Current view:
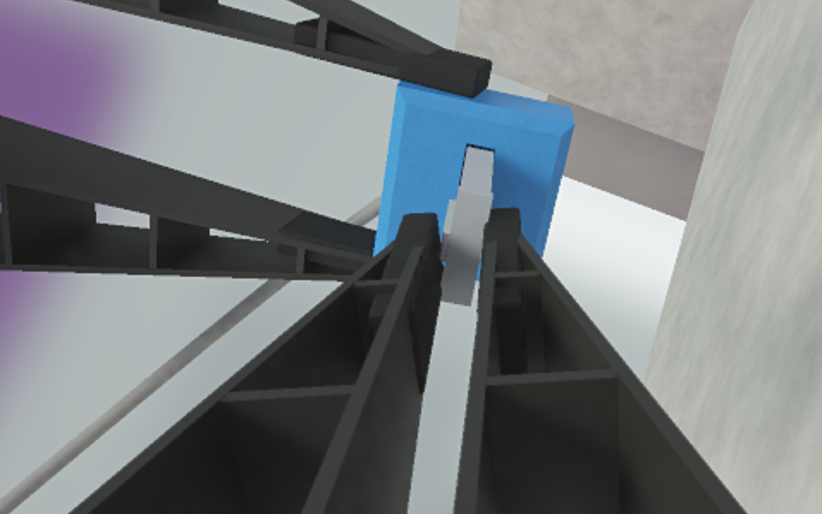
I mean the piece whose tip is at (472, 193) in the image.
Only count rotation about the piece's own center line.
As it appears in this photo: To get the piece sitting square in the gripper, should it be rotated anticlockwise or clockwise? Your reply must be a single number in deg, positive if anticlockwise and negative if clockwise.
15

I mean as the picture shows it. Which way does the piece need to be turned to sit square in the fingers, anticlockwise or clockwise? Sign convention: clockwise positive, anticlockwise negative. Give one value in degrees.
-15

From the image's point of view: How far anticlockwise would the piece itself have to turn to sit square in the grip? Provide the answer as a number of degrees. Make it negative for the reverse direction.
15
